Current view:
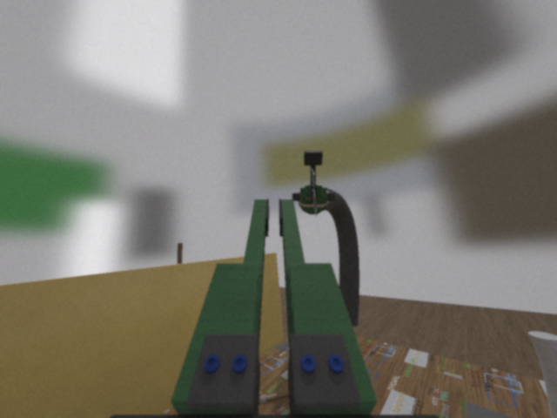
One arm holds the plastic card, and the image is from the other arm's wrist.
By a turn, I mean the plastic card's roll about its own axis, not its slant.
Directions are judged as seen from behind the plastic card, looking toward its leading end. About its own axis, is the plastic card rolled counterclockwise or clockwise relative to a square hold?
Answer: clockwise
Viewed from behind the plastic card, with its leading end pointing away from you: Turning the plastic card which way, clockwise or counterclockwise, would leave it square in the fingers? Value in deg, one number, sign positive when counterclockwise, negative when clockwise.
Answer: +3
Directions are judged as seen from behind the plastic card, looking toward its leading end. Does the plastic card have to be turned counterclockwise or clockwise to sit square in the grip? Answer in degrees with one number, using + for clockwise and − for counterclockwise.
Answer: -3
